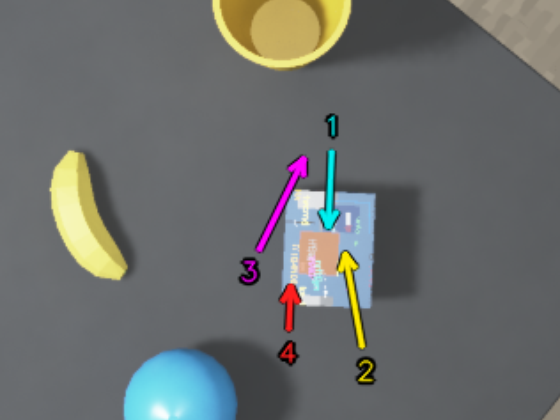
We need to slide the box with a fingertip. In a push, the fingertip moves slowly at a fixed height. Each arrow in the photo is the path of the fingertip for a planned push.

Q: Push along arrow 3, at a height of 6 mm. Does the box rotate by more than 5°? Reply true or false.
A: true
